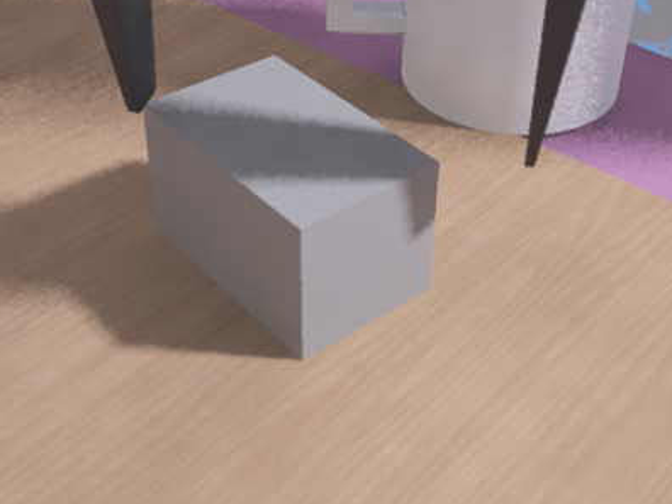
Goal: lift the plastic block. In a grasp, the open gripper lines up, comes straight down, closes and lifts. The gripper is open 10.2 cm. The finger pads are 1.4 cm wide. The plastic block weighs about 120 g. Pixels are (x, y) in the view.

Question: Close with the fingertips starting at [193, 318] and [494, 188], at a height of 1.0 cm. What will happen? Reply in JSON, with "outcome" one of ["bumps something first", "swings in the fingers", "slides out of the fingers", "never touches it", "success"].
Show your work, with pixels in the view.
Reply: Way in: clear.
The fingers overlap it by 3.4 cm from their tips.
Width at the pads: 4.7 cm
Once gripped, the pads press on it about 5° from head-on.
Weight: about 120 g
Center of mass: [287, 197], 1.7 cm horizontally from the middle of where it's gripped
The pads can hold that.
Answer: {"outcome": "success"}
